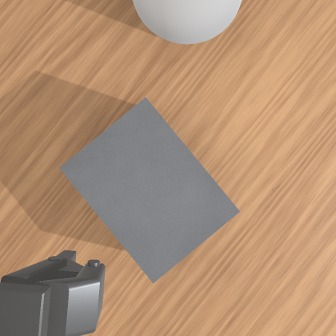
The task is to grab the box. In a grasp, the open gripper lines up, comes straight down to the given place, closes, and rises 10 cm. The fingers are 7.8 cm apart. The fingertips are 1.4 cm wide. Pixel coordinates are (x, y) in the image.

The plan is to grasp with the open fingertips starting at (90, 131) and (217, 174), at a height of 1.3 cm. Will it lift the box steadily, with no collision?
No
